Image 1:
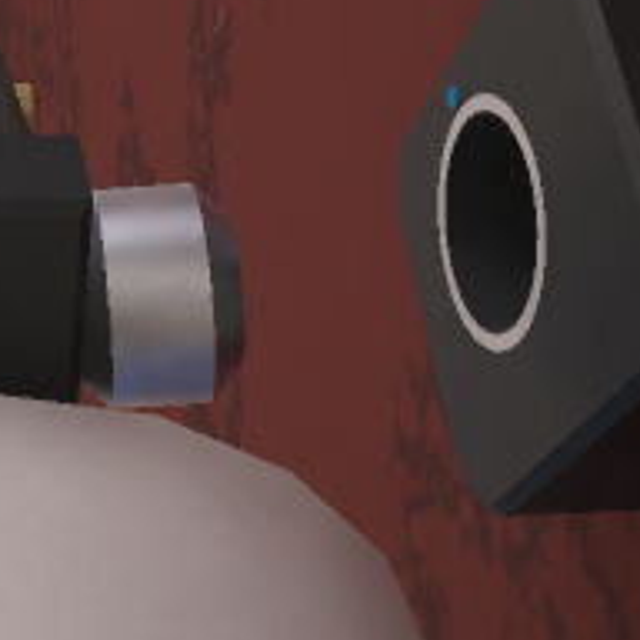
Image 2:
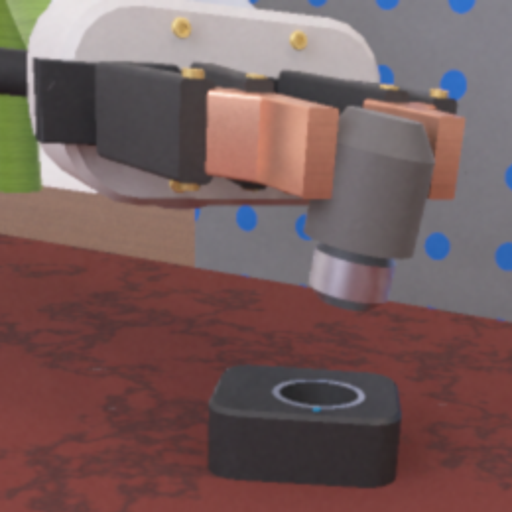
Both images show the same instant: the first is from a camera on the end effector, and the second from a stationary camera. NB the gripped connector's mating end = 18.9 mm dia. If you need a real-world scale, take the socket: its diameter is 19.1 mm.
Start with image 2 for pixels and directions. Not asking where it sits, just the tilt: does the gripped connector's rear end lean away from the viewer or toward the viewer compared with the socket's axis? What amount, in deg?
2° toward
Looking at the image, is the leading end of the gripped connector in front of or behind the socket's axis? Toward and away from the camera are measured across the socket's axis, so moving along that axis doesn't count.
Behind
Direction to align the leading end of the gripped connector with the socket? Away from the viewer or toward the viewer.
Toward
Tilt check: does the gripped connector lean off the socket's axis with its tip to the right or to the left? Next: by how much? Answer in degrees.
8° left
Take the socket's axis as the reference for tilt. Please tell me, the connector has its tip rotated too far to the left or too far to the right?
Too far to the left.
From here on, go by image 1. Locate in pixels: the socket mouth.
(488, 221)
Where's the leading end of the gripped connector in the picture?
(232, 289)
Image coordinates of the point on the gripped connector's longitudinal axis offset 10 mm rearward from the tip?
(115, 297)
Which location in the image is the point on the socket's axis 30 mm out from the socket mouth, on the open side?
(141, 233)
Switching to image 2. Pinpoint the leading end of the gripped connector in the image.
(346, 302)
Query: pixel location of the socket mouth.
(318, 393)
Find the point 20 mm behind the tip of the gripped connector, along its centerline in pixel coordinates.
(364, 216)
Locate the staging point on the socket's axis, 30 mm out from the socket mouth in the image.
(325, 267)
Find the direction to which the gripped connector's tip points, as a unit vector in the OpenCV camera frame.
[-0.22, 0.89, 0.39]
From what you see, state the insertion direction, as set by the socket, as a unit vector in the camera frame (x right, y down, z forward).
[-0.08, 0.92, 0.38]
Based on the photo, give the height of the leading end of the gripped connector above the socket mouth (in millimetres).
21.6
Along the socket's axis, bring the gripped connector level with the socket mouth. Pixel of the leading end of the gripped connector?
(340, 390)
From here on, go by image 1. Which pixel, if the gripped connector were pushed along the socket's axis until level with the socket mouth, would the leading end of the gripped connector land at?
(477, 281)
